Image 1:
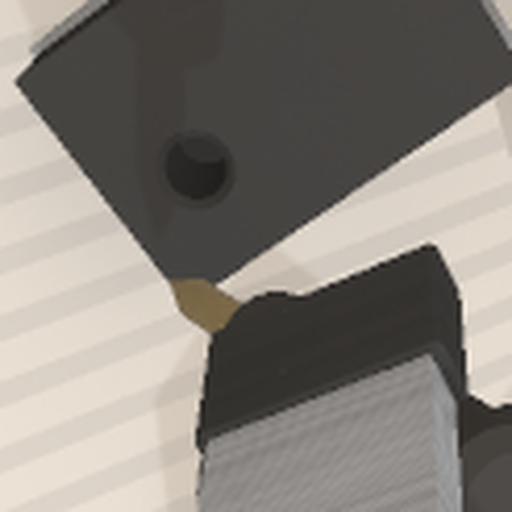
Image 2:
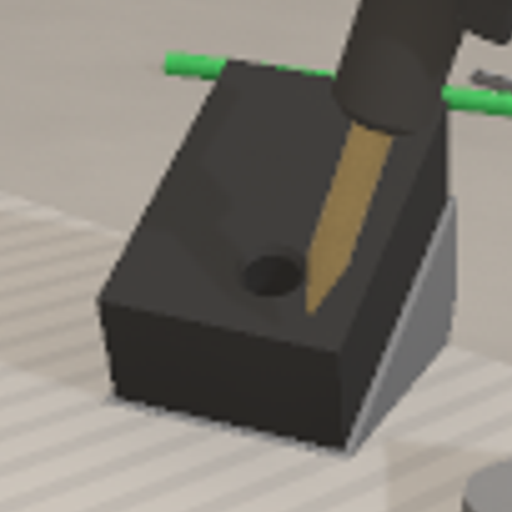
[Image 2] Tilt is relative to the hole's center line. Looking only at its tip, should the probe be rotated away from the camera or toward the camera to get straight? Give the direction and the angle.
Away from the camera, 18°
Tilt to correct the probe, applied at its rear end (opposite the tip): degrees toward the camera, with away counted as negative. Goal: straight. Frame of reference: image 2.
18°
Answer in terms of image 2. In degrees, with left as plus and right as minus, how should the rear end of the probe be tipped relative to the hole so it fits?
+21°
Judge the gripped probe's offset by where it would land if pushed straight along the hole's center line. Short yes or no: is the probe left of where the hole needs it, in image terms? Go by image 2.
No
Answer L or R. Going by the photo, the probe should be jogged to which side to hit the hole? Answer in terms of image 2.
L
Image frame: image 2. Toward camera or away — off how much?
14.0 mm toward the camera.
